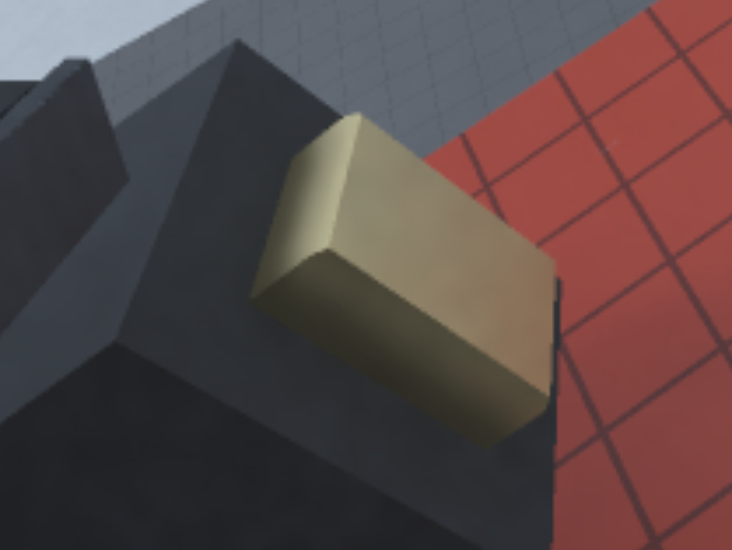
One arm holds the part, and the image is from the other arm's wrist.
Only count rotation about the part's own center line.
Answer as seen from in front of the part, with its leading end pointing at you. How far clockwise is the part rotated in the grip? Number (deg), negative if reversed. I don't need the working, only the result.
7
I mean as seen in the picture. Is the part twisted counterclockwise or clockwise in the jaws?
Clockwise
